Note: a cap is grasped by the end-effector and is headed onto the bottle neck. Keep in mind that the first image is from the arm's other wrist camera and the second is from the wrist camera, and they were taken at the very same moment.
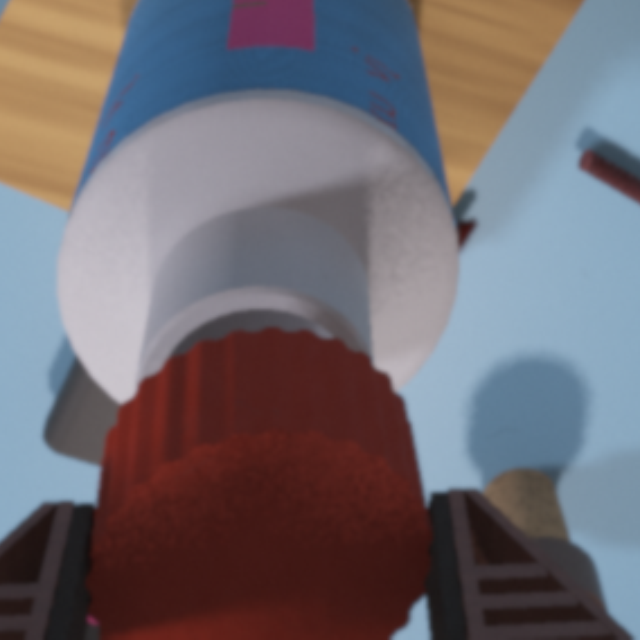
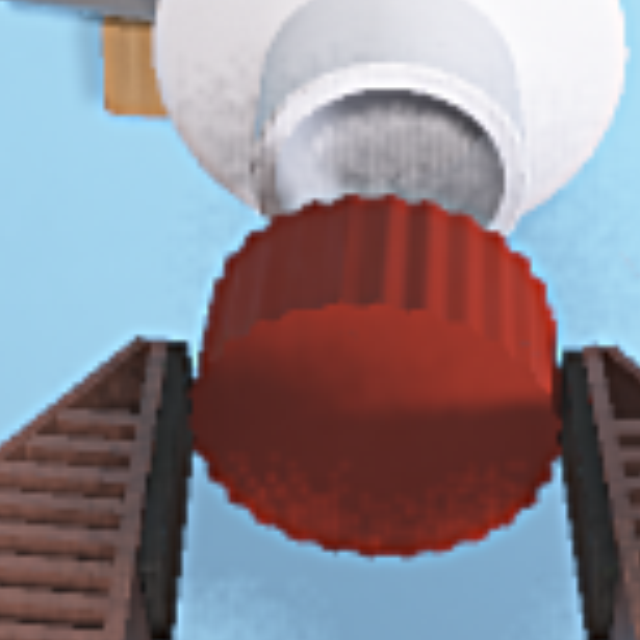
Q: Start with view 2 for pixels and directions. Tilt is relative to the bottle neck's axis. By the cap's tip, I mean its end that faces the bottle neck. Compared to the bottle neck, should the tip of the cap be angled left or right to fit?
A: Left.

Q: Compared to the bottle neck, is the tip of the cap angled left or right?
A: Right.

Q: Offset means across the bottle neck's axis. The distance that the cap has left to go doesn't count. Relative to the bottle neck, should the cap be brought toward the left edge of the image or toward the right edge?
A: It should be brought toward the right edge.

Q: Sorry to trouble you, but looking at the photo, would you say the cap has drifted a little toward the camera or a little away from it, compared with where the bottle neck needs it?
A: away
